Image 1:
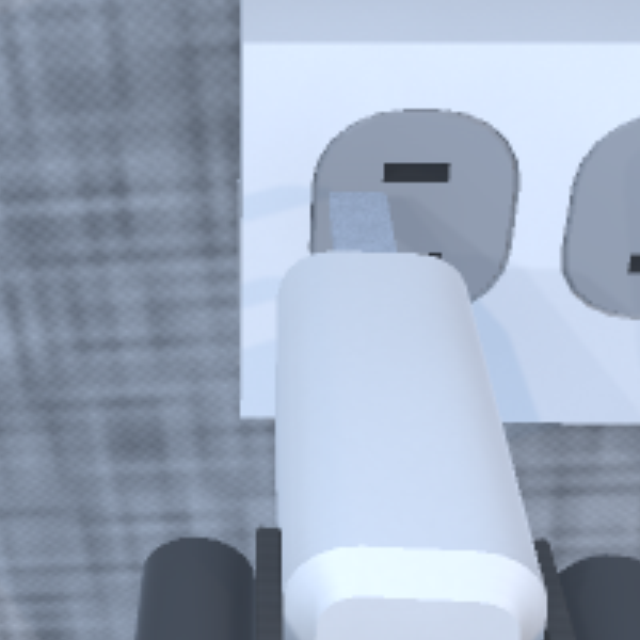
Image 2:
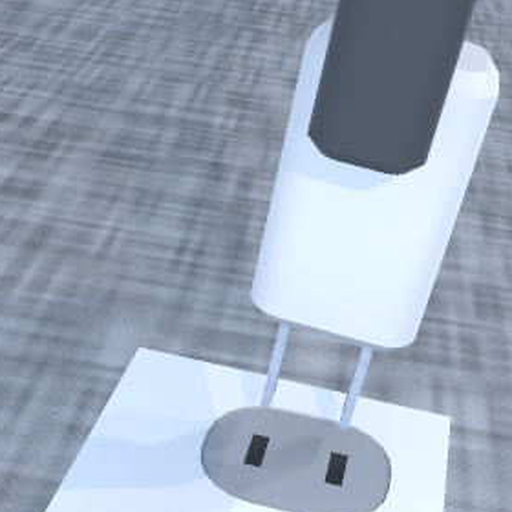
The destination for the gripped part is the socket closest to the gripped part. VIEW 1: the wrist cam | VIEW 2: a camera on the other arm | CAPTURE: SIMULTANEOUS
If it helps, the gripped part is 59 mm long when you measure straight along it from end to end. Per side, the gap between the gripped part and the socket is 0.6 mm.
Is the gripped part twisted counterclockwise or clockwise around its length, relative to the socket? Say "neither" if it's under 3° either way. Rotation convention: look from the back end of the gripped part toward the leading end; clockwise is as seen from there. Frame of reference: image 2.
neither
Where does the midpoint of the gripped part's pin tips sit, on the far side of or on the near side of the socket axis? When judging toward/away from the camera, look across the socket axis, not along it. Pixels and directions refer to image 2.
far side
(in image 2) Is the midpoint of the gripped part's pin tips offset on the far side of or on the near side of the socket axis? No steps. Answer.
far side
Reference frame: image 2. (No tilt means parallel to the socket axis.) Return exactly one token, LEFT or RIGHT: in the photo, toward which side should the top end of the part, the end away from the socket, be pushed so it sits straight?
LEFT
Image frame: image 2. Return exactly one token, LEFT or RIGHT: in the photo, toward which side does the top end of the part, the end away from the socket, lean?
RIGHT
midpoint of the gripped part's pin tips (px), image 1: [354, 244]
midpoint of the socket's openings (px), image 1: [412, 218]
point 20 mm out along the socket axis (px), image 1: [438, 331]
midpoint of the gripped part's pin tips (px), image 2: [306, 408]
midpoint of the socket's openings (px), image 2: [296, 459]
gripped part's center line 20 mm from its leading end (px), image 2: [335, 302]
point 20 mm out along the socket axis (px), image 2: [316, 355]
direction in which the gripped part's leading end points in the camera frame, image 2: [-0.18, 0.81, 0.55]
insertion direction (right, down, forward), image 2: [-0.11, 0.82, 0.57]
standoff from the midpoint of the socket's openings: 5 mm
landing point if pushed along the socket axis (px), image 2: [301, 431]
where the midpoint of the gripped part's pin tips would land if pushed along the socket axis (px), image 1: [350, 220]
